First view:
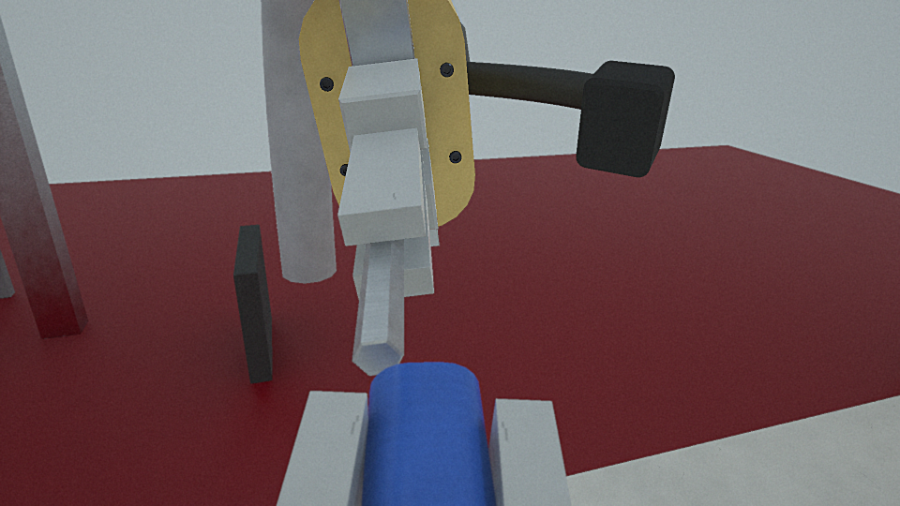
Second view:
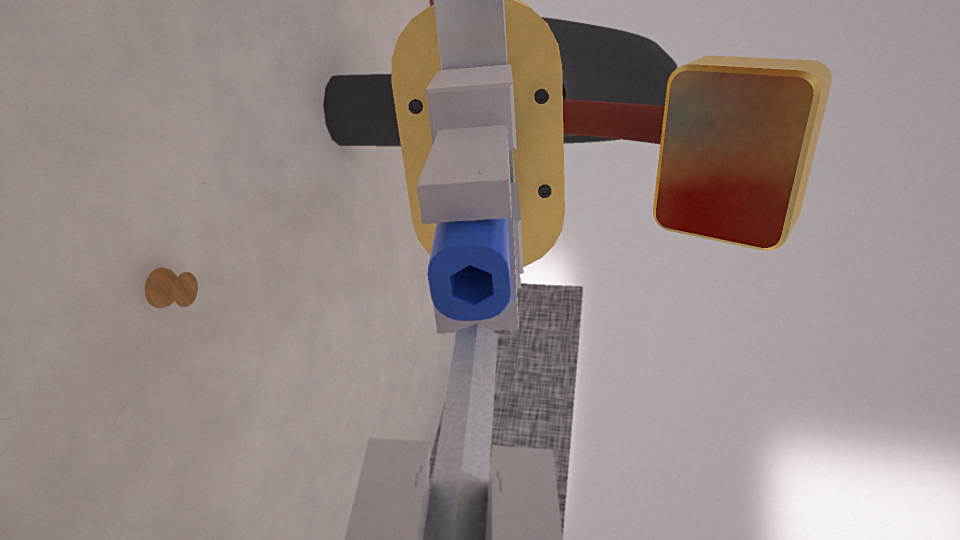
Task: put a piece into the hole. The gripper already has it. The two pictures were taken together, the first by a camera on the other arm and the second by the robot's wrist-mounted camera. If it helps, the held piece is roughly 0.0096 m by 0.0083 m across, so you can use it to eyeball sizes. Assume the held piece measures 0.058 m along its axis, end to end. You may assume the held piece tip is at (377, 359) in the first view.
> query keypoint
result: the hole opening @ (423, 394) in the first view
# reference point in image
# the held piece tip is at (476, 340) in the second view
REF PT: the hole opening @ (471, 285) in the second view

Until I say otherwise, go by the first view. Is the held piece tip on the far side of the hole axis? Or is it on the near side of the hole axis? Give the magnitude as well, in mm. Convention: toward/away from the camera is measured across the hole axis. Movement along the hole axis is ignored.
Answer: 0 mm

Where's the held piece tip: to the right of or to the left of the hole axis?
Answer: left

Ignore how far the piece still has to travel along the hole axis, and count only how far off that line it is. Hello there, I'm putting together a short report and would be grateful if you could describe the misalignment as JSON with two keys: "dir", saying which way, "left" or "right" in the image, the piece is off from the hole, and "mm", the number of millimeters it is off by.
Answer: {"dir": "left", "mm": 8}

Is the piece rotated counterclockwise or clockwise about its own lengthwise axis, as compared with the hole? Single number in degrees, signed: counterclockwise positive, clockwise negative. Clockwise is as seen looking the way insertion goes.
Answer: -9

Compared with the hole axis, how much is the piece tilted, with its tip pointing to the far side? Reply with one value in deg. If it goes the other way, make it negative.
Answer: -2
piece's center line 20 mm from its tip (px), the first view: (381, 294)
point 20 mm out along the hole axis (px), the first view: (421, 317)
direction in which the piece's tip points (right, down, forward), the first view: [0.07, 0.52, -0.85]
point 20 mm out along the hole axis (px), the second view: (467, 347)
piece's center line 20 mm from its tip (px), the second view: (468, 414)
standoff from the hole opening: 8 mm
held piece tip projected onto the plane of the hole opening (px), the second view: (477, 317)
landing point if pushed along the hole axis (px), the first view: (375, 393)

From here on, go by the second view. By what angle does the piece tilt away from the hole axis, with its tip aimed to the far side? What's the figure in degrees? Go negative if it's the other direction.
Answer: -1
